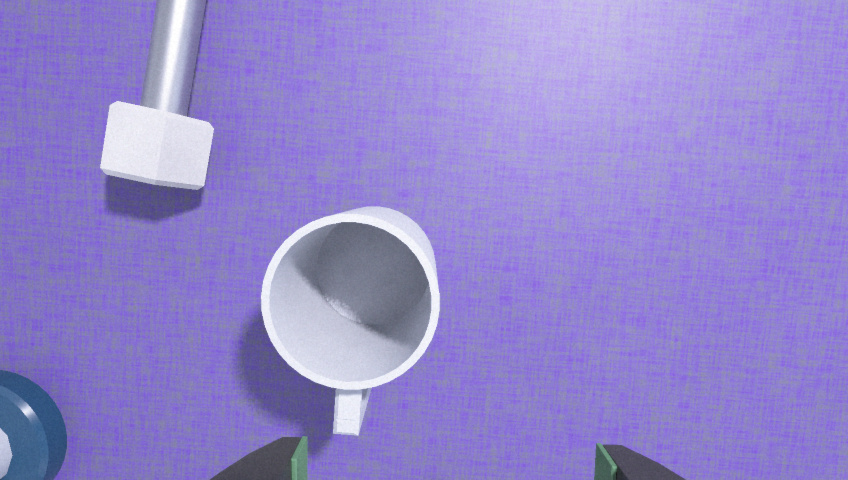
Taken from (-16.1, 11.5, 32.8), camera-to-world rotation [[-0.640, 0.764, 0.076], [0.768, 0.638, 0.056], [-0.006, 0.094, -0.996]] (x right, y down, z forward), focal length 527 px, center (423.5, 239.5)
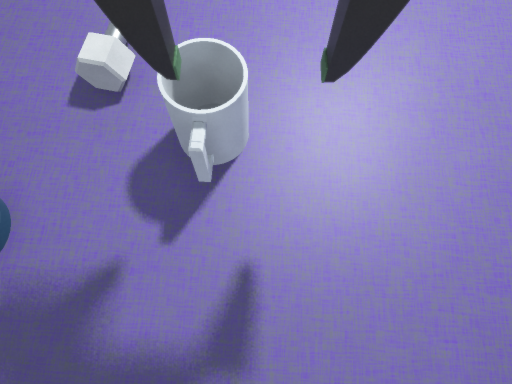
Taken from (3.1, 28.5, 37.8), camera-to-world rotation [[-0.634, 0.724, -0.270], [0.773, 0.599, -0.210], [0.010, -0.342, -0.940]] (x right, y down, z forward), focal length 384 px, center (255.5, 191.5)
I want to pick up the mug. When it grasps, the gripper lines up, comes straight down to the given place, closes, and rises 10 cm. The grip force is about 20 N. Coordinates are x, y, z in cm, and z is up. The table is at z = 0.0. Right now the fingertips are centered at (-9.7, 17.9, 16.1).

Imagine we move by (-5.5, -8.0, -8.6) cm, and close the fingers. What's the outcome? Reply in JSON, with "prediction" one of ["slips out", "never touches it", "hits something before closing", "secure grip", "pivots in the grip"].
{"prediction": "never touches it"}
